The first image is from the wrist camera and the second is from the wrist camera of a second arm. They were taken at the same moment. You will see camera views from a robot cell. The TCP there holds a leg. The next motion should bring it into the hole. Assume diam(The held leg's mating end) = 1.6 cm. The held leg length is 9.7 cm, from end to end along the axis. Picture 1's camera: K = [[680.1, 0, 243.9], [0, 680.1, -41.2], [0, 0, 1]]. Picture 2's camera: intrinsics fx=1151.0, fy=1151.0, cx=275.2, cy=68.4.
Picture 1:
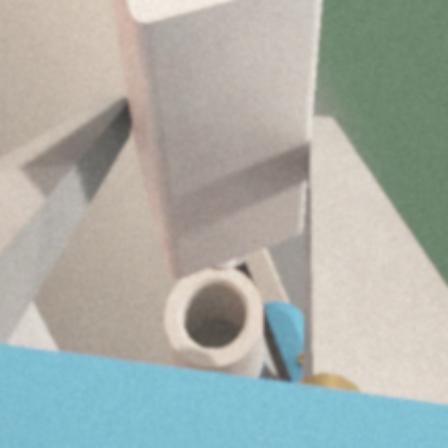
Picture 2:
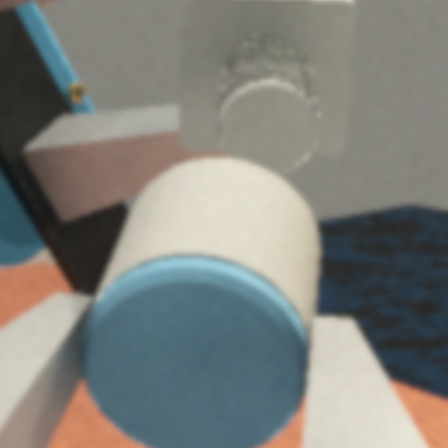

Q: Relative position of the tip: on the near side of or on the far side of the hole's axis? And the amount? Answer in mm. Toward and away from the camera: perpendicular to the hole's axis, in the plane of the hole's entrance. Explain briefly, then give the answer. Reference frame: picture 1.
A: Picture 1: tip at (220, 238), hole at (214, 313)
Picture 2: tip at (268, 130), hole at (222, 245)
Let g be the gap along the axis, d the offset away from picture 1's camera, and s the offset to the right in picture 1
s ≈ 3.0 mm
In picture 1 it looks 15.5 mm out along the axis: 0.42 g + 0.91 d - 0.02 s = 15.5
In picture 2 it looks 2.7 mm across the axis (right is positive): 0.92 d - 0.4 s = 2.7
Solving: g = 27.9 mm, d = 4.2 mm
Final answer: 4.2 mm to the far side

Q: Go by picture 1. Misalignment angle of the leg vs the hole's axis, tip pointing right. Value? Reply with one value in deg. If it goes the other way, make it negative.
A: 0

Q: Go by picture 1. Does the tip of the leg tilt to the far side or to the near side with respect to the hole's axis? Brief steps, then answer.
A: If it were straight, the leg would be seen about 30° from end-on
It's seen about 24° from end-on
Its back end leans 30 - 24 = 6° to the near side, so its tip points to the far side
Final answer: Far side
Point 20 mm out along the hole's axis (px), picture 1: (210, 274)
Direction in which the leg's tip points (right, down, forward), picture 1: [0.00, 0.72, 0.69]
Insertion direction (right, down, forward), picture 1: [0.02, 0.79, 0.62]
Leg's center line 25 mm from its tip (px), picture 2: (265, 70)
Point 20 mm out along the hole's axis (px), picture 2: (239, 175)
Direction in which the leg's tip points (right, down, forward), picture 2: [0.03, 0.36, -0.93]
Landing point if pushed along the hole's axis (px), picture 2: (250, 221)
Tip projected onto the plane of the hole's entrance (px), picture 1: (224, 295)

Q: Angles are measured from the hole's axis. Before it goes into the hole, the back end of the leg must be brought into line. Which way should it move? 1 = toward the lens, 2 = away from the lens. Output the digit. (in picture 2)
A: 1

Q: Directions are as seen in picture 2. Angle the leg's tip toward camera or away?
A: away
